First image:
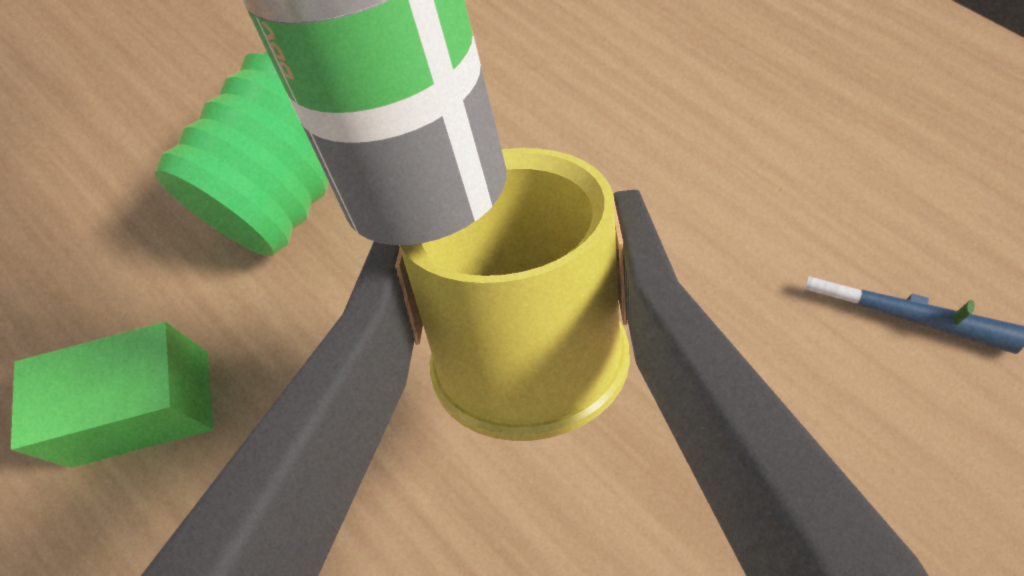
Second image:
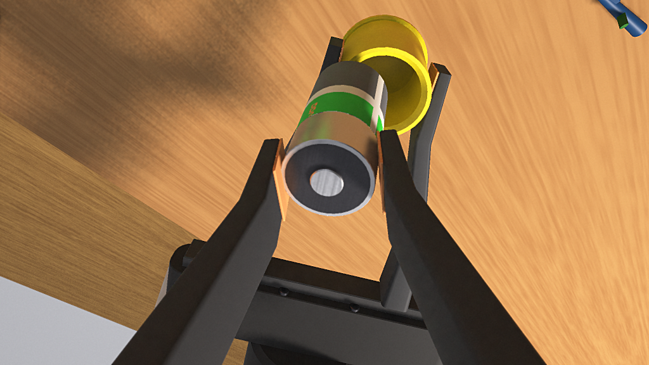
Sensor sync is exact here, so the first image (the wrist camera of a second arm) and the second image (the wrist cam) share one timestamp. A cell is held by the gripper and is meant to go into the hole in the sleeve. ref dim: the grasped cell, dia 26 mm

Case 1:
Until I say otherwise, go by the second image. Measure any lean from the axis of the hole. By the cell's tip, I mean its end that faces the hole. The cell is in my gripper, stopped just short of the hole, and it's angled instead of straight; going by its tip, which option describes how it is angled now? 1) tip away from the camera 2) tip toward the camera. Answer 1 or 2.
2
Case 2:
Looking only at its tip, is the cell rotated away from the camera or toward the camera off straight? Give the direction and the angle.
Toward the camera, 3.5°
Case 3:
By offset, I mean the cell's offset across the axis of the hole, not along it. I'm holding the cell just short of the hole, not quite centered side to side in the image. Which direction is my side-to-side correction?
Rightward.
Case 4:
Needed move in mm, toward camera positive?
-2 mm
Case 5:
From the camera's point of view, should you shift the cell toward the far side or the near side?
The far side
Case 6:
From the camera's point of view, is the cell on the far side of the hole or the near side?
The near side
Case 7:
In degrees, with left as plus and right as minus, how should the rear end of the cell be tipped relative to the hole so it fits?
-4.5°
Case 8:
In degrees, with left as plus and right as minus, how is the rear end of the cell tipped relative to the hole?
+4.5°
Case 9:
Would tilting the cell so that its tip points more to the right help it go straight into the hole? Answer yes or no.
no
